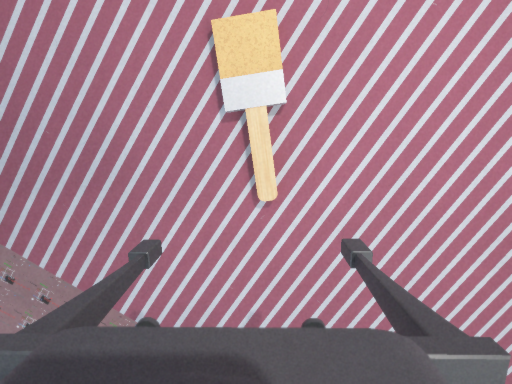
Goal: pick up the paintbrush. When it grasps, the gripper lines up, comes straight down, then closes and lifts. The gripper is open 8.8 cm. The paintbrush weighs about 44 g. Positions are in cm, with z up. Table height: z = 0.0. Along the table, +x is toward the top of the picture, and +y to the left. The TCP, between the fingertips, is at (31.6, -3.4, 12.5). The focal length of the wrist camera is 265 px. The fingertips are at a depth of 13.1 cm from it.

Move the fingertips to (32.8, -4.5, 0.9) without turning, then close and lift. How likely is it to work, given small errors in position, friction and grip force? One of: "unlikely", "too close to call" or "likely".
likely
